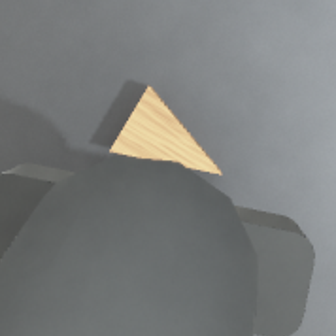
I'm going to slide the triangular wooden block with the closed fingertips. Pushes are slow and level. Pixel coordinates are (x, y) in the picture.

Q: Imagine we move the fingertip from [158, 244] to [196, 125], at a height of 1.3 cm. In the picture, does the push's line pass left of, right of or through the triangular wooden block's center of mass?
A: Right of it

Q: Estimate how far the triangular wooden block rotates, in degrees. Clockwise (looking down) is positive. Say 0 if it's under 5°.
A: -48
